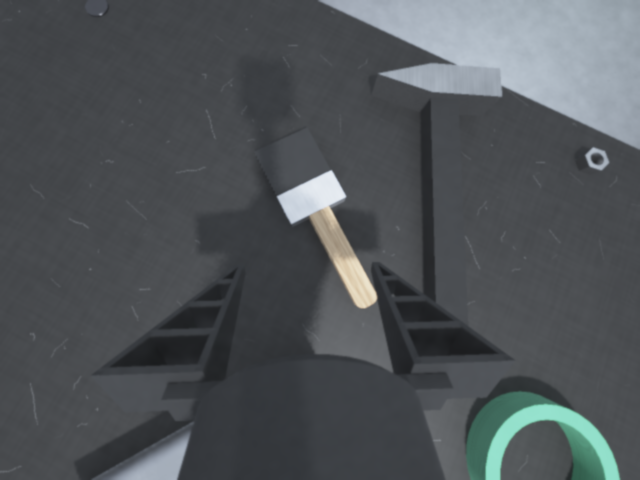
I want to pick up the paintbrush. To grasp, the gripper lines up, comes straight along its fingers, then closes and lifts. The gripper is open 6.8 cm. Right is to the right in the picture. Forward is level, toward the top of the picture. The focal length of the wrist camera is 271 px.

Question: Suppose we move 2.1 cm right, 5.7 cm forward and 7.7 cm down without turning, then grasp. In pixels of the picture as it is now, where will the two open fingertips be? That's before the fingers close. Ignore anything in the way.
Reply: (294, 206) and (373, 205)

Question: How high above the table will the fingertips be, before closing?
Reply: 0.7 cm

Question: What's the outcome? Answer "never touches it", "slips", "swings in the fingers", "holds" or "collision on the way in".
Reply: collision on the way in

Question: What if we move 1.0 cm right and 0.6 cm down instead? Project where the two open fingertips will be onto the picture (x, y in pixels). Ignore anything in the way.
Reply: (265, 269) and (386, 267)
